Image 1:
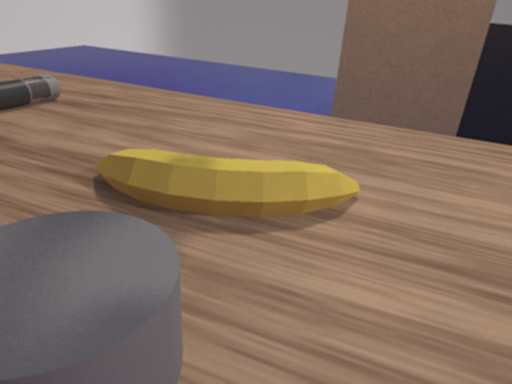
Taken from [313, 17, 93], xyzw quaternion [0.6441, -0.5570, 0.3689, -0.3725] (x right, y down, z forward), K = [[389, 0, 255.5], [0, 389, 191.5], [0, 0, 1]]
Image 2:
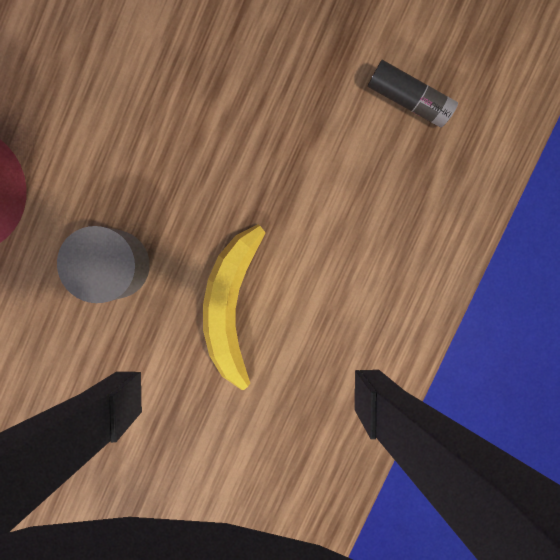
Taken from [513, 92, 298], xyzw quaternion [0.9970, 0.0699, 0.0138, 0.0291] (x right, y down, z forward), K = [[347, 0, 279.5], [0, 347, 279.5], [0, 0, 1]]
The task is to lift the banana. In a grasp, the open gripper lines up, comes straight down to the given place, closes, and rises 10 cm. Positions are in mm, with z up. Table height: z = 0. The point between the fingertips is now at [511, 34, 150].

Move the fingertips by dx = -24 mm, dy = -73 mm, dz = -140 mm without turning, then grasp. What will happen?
The fingers miss it, and close on air.

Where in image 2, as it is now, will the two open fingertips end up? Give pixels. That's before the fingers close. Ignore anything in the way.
[164, 409] and [274, 408]

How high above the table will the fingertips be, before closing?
10 mm

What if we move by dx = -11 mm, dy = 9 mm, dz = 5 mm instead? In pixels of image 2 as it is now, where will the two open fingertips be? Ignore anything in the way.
[113, 372] and [335, 370]

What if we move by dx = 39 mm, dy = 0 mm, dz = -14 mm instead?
[235, 390] and [426, 389]

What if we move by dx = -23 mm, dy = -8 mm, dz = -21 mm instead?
[107, 385] and [295, 384]

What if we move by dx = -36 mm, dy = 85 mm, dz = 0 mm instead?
[79, 181] and [301, 182]

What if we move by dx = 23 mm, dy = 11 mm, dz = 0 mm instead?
[197, 374] and [409, 372]

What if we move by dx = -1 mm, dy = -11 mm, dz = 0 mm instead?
[137, 416] and [349, 414]

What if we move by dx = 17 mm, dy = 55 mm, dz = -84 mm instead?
[224, 266] and [362, 266]

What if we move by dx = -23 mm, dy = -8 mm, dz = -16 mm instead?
[104, 388] and [298, 386]
